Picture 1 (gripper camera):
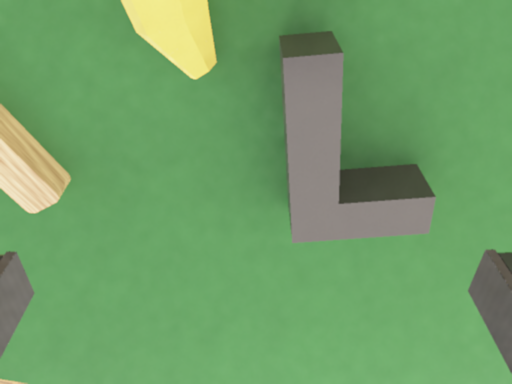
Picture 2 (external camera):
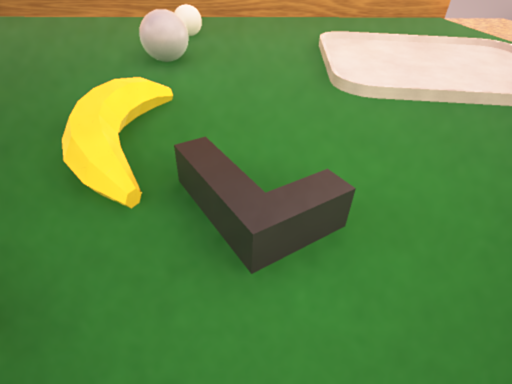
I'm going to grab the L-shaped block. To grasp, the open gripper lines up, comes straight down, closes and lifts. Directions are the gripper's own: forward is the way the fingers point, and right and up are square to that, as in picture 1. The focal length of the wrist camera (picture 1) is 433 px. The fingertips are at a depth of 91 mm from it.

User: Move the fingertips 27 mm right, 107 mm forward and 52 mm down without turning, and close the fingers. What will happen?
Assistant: A finger hits the L-shaped block on the way in.
